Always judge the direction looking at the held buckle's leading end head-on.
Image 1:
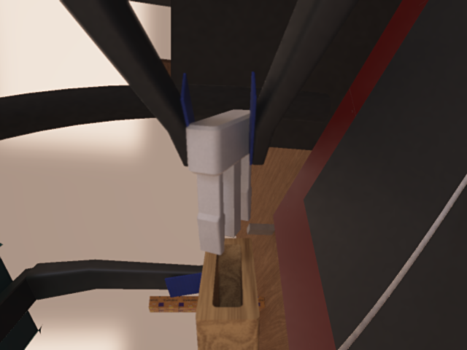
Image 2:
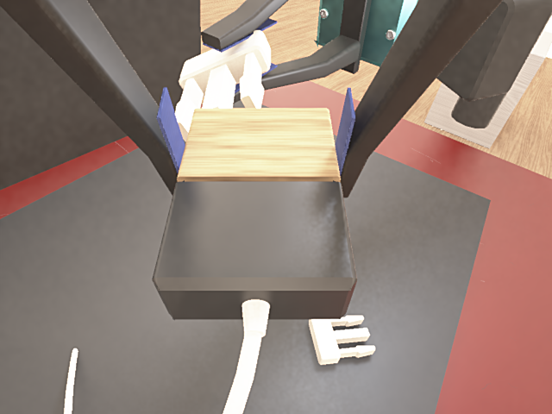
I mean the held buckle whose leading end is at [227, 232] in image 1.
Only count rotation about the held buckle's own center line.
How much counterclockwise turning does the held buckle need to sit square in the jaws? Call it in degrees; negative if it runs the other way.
-23
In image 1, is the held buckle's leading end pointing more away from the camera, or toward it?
Away
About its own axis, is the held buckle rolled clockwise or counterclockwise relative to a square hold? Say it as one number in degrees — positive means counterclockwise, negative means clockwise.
23
